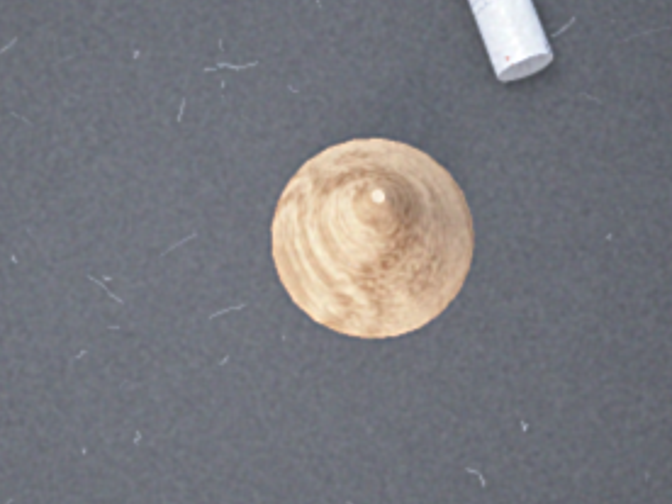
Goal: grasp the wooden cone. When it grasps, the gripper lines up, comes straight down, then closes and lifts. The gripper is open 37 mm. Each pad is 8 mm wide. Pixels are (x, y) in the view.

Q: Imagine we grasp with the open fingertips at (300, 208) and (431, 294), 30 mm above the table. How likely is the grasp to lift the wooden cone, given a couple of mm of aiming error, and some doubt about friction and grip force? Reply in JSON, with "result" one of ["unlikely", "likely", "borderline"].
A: {"result": "borderline"}
